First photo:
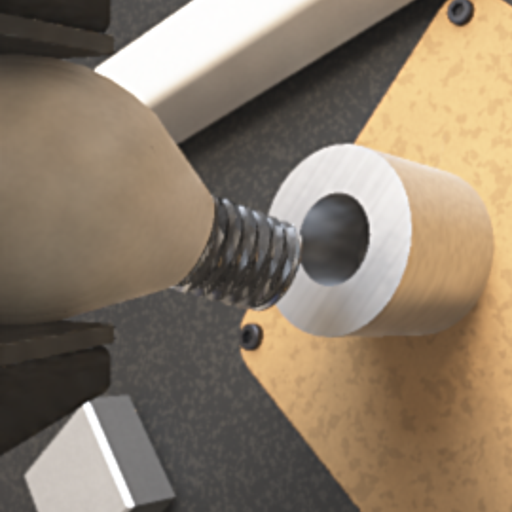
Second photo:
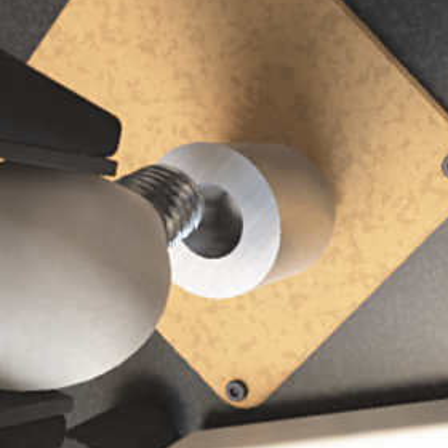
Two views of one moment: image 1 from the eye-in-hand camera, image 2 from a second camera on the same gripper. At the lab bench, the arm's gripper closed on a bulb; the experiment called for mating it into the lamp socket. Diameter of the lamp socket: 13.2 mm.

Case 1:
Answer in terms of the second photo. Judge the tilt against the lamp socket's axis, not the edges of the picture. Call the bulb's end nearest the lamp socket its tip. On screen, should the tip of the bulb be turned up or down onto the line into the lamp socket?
down

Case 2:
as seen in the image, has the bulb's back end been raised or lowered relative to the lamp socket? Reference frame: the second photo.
it's been lowered.

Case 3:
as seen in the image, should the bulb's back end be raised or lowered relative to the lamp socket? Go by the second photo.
it should be raised.

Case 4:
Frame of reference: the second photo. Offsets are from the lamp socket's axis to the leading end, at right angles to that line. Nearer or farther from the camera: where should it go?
farther

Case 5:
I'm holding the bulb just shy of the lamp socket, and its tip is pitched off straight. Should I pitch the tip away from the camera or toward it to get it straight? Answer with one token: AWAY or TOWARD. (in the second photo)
TOWARD

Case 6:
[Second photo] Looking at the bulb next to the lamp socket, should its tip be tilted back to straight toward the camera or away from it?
Its tip should be tilted back toward the camera.

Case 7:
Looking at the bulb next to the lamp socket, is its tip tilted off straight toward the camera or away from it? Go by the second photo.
Its tip is tilted off away from the camera.

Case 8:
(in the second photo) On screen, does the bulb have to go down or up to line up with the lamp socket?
Down
